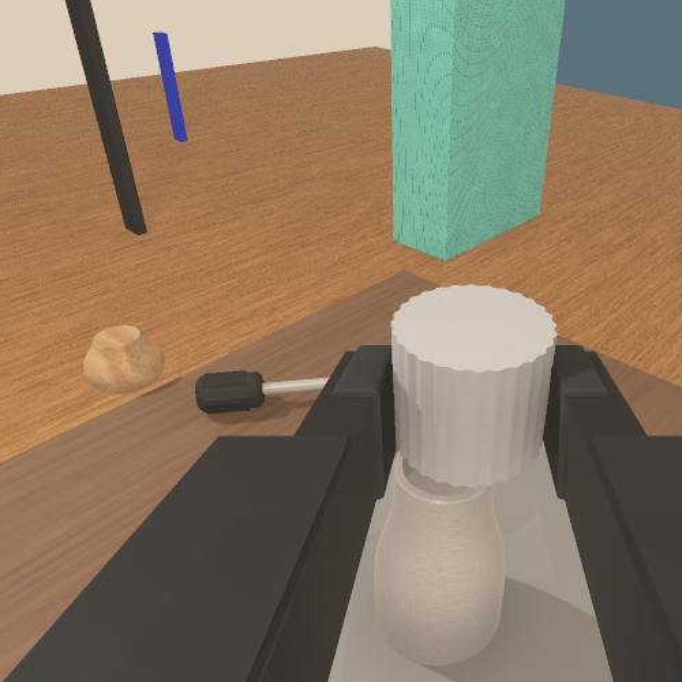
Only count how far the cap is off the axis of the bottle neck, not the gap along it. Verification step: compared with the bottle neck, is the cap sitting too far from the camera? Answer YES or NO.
NO
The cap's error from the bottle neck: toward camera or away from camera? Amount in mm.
Toward camera, 8.9 mm.
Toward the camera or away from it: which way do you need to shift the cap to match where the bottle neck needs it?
Away
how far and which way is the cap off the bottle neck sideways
5.3 mm right
